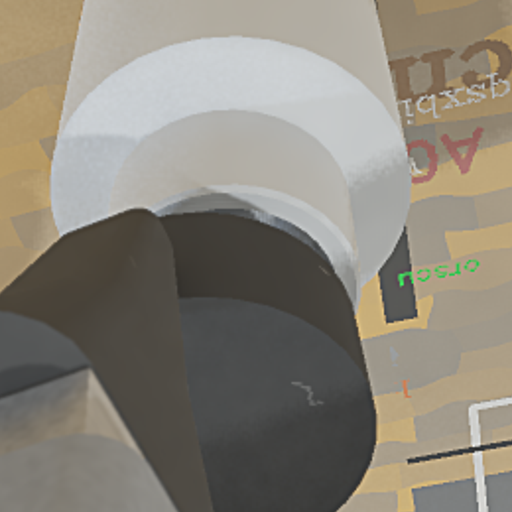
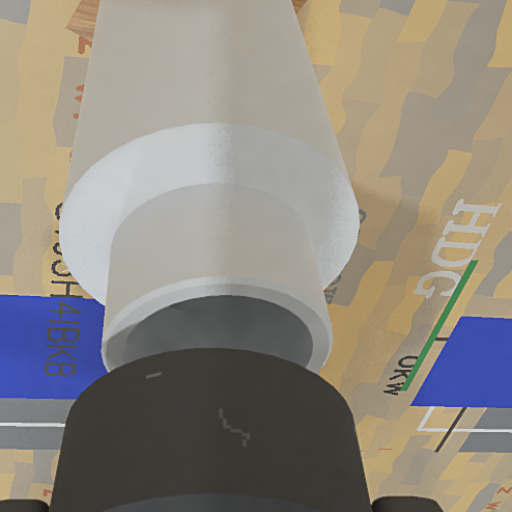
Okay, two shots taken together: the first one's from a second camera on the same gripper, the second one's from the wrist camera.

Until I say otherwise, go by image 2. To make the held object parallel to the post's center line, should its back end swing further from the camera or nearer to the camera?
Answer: further

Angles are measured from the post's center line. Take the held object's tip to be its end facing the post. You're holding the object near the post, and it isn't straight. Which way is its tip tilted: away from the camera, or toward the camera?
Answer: away

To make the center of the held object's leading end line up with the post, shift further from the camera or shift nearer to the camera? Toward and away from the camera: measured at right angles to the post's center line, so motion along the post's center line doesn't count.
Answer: nearer

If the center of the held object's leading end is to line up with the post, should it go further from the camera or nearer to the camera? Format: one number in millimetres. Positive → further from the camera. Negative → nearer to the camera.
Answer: -3.2

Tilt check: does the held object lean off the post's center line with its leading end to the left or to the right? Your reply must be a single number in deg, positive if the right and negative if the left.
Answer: 2

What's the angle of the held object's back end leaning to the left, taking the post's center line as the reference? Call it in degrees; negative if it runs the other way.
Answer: 2

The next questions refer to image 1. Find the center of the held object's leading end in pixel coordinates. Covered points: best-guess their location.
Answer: [197, 346]

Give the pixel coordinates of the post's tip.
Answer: [229, 296]

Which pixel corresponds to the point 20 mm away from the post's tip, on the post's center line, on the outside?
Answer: [230, 418]

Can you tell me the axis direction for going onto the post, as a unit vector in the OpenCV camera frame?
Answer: [0.04, -0.62, 0.78]

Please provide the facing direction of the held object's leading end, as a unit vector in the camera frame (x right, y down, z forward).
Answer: [0.00, -0.57, 0.82]

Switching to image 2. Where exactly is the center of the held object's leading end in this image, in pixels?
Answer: [210, 437]

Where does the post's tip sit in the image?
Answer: [218, 355]

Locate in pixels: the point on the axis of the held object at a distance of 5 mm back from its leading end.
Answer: [210, 479]

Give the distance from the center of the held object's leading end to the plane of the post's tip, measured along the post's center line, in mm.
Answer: 9.0 mm

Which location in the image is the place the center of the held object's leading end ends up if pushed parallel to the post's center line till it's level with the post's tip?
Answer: [206, 369]

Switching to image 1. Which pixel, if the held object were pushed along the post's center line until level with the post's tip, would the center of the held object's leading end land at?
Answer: [198, 294]
